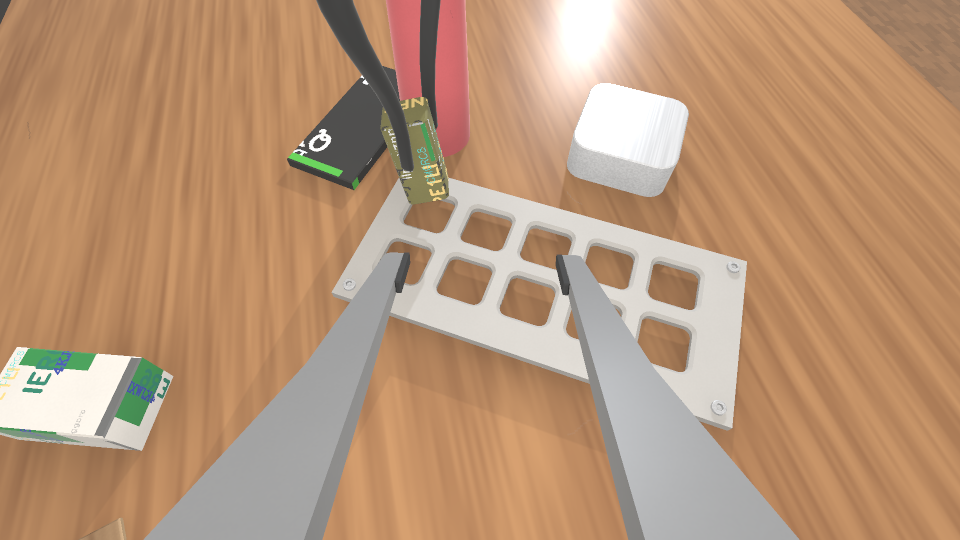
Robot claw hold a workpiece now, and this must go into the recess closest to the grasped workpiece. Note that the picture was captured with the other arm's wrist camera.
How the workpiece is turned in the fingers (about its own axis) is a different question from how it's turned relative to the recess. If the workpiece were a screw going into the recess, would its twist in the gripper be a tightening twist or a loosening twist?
It would be a loosening twist of 25 degrees.
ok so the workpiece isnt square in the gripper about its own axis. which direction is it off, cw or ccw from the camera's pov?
ccw
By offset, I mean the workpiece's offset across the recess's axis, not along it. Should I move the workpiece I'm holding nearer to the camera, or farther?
I should move it nearer.
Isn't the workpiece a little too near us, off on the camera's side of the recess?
No
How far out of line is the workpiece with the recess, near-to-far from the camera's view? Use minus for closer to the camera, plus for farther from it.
+1.6 mm
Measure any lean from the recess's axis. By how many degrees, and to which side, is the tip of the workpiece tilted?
8° to the right
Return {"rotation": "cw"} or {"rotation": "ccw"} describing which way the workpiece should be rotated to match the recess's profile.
{"rotation": "cw"}
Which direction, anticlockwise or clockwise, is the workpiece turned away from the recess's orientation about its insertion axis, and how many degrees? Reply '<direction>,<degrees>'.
anticlockwise,25
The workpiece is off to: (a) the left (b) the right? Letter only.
b
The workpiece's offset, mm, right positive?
1.2 mm
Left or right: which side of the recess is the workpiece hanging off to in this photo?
right
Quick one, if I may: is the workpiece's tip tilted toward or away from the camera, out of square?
Toward
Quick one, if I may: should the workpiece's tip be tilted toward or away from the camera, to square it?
Away
